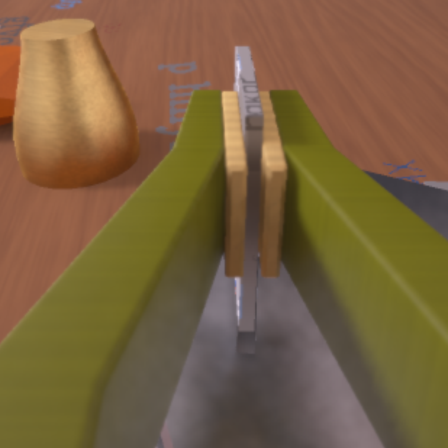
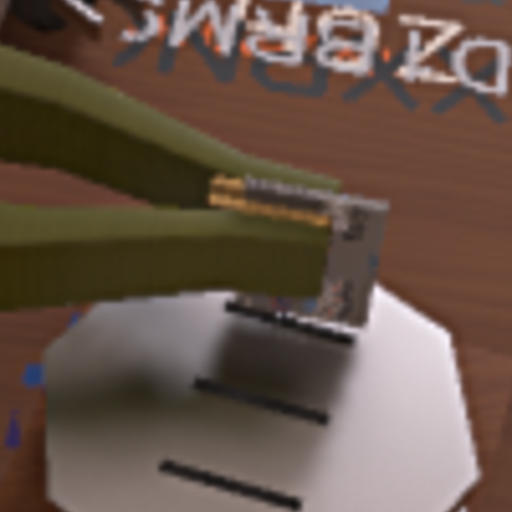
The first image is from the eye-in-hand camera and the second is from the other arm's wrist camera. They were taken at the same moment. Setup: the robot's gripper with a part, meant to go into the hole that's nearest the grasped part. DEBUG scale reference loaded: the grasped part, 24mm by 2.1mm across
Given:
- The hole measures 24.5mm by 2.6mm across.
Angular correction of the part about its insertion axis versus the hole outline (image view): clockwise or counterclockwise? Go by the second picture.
clockwise

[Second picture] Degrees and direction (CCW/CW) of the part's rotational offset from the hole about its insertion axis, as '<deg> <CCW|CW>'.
6 CCW

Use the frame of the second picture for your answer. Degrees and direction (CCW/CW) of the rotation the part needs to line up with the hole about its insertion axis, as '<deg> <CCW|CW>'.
6 CW

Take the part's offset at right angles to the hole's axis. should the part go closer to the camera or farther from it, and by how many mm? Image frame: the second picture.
closer to the camera, 0.9 mm

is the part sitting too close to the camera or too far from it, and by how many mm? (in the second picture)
too far from the camera, 0.9 mm

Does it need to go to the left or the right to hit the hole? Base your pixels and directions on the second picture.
left
